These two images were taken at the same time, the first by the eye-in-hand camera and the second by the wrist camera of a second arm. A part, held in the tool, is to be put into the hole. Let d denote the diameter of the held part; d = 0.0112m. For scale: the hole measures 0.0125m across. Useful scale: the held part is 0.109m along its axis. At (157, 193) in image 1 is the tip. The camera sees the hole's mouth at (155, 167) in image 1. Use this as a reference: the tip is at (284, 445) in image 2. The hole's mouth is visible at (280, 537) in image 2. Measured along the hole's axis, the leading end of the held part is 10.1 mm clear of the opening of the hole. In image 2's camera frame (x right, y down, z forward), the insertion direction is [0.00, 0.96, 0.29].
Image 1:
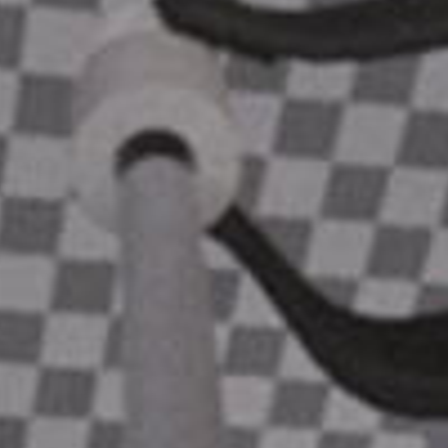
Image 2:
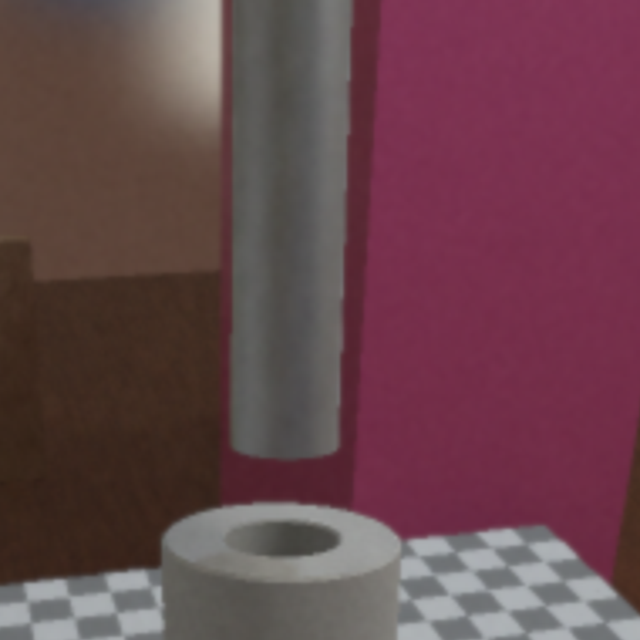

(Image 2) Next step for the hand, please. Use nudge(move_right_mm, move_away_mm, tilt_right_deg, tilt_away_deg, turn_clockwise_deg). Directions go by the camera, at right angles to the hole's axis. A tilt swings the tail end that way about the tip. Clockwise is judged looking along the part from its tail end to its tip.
nudge(-0.2, -0.1, 0, 0, 0)
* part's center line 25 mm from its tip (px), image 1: (163, 272)
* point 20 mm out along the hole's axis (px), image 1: (159, 224)
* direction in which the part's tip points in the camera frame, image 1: [0.00, -0.45, 0.89]
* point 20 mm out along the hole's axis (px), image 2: (284, 351)
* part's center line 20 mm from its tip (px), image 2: (287, 251)
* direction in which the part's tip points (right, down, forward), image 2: [0.00, 0.96, 0.29]
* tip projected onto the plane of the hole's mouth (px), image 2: (282, 536)
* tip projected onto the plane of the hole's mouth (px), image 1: (155, 166)
